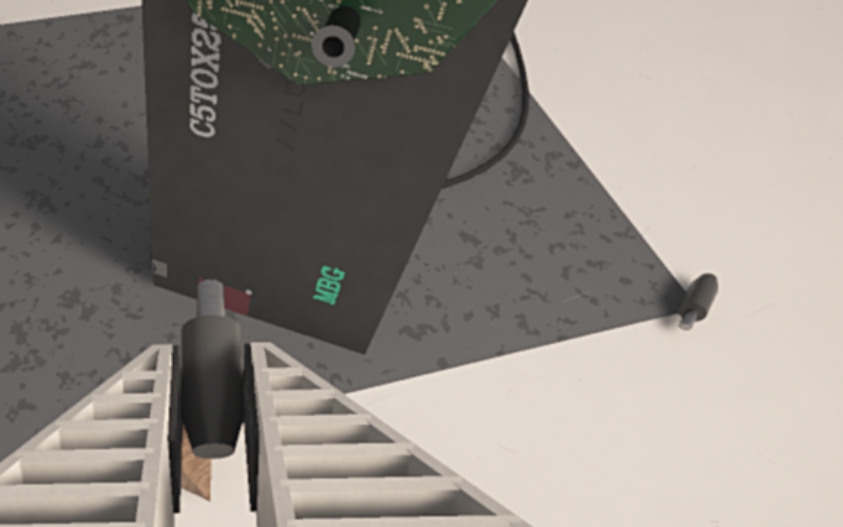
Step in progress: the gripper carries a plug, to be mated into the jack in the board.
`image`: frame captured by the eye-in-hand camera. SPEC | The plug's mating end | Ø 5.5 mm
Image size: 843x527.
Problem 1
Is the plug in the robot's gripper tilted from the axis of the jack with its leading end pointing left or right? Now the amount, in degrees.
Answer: Left, 22°

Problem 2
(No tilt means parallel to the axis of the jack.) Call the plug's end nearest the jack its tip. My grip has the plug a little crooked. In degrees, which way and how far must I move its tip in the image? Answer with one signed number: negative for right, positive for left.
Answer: -22°

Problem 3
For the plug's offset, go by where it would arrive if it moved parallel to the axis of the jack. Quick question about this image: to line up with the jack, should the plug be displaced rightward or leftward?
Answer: It should be displaced rightward.

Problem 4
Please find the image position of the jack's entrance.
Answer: [333, 46]

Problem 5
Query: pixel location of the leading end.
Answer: [209, 284]

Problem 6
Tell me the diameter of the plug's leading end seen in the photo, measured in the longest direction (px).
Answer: 19 px

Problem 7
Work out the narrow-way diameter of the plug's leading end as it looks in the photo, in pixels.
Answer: 11 px

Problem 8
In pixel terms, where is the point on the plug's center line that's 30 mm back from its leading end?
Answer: [213, 419]

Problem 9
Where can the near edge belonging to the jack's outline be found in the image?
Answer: [337, 36]

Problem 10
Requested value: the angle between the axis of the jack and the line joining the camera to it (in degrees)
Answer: 34°

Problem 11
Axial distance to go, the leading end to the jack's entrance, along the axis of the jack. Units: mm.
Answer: 85.9 mm

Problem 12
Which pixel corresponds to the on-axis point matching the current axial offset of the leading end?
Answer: [223, 289]

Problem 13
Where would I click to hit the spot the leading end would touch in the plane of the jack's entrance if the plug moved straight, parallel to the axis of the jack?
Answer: [322, 43]

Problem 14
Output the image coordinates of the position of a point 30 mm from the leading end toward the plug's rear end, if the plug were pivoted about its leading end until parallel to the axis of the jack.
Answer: [152, 406]
